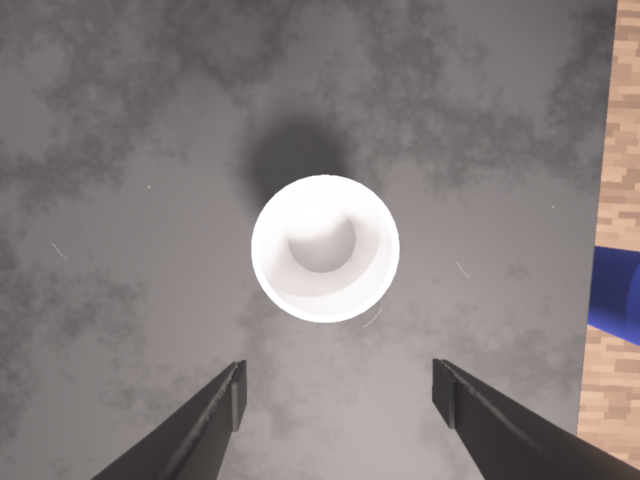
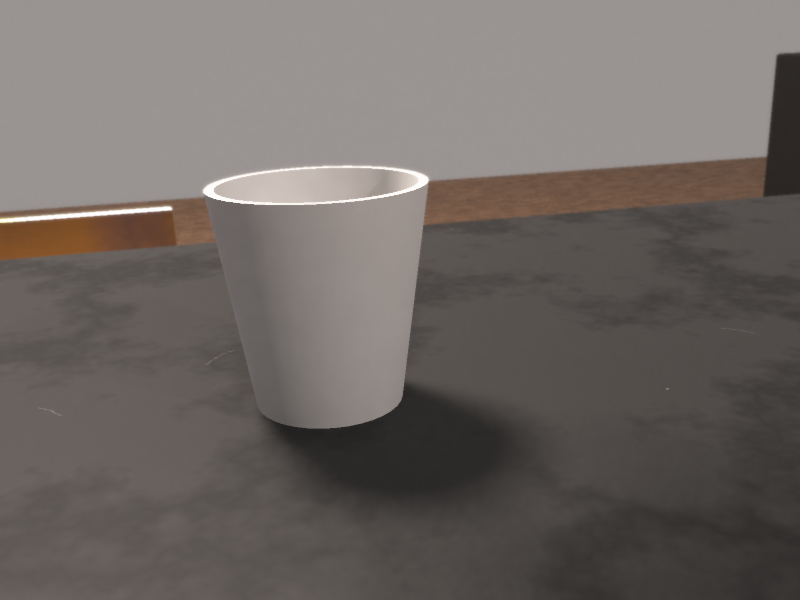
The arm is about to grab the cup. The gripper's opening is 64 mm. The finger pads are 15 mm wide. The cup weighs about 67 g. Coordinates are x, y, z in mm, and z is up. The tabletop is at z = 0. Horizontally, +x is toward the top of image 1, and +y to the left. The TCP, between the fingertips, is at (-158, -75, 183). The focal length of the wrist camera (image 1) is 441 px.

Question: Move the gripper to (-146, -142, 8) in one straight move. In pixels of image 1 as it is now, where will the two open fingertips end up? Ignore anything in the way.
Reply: (371, 272) and (456, 272)

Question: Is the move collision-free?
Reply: No.

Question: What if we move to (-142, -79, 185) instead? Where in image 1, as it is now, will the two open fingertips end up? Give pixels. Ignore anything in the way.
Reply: (256, 338) and (445, 337)

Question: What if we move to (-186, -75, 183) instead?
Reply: (247, 459) and (430, 457)

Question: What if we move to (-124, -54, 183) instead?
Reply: (180, 285) and (370, 284)

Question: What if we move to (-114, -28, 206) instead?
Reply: (65, 264) and (292, 263)

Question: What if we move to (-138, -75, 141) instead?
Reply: (260, 300) and (406, 299)

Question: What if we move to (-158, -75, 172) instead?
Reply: (251, 370) and (424, 368)
